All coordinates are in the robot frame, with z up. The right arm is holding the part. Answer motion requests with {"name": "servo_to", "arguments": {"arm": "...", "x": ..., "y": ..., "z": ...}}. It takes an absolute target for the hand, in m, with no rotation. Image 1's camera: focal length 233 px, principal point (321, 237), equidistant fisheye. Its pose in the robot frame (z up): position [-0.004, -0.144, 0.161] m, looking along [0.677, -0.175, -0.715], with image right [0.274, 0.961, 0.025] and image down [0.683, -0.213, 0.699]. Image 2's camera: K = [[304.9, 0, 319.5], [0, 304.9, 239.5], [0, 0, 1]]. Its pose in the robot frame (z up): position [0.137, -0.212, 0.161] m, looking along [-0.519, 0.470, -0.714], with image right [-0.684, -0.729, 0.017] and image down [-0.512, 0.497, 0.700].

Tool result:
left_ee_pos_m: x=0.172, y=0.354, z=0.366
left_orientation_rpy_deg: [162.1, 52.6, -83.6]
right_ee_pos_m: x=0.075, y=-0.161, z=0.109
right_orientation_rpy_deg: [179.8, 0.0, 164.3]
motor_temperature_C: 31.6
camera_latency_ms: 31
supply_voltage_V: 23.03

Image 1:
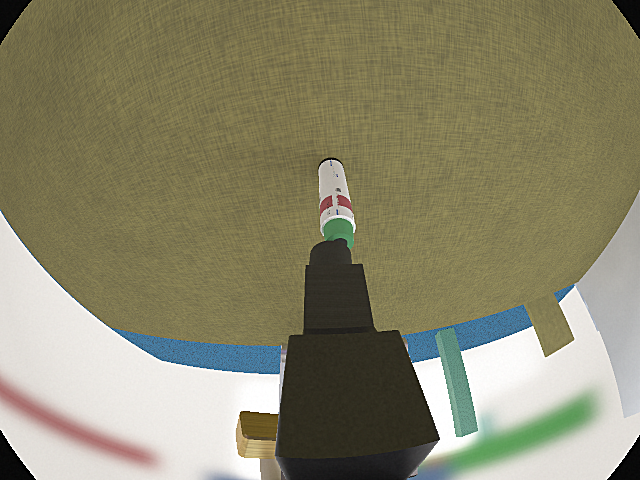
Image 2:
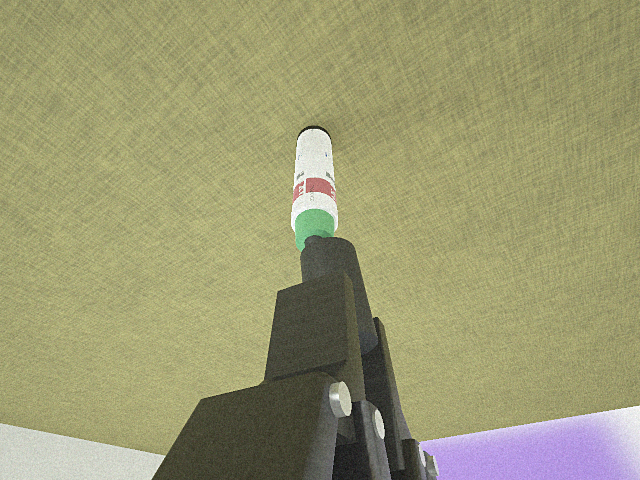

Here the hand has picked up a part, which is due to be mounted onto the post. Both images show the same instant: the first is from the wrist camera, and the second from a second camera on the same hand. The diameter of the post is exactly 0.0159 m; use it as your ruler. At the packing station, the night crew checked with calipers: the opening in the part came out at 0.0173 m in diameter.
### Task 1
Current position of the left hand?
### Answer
x=0.172, y=0.354, z=0.366
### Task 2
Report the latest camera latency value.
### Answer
31 ms
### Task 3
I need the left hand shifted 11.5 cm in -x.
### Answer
{"name": "servo_to", "arguments": {"arm": "left", "x": 0.057, "y": 0.354, "z": 0.366}}
